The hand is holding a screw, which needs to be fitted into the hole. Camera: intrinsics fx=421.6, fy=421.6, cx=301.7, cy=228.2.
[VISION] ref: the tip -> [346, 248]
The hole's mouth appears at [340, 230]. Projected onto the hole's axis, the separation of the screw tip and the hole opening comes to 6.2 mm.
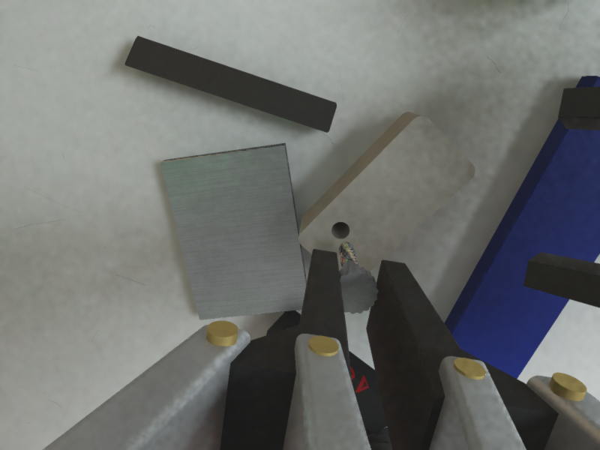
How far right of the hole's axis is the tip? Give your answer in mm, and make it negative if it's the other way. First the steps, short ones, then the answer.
Tip at [346, 248], hole at [340, 230]
Gap along the axis ≈ 6.2 mm
Pushed straight in, it lands at [345, 242]
Its miss has a component of 3.5 px right
Scale that way ≈ 2.88 px/mm
Offset = 3.5 / 2.88 = 1.2 mm
=> +1.2
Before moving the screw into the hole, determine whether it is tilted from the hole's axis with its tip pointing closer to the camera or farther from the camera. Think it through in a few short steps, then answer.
If it were straight, the screw would be seen about 22° from end-on
It's seen about 20° from end-on
Its rear end leans 22 - 20 = 2° closer to the camera, so its tip points farther from the camera
=> Farther
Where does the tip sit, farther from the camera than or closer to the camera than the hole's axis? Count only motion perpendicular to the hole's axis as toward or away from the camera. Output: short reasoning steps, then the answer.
Tip at [346, 248], hole at [340, 230]
Gap along the axis ≈ 6.2 mm
Pushed straight in, it lands at [345, 242]
Its miss has a component of 12.1 px farther from the camera
Scale that way ≈ 2.7 px/mm
Offset = 12.1 / 2.7 = 4.5 mm
=> Farther
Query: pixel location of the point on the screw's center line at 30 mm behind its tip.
[353, 286]
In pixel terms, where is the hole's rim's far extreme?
[341, 238]
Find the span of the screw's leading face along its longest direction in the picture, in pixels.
14 px
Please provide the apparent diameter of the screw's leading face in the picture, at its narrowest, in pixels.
13 px
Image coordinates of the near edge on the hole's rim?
[339, 221]
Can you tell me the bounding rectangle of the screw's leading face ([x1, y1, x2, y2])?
[339, 241, 353, 255]
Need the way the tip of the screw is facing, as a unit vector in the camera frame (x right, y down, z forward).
[0.03, -0.29, 0.96]
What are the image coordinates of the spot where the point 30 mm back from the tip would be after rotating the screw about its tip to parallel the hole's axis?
[351, 289]
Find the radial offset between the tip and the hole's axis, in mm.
4.6 mm
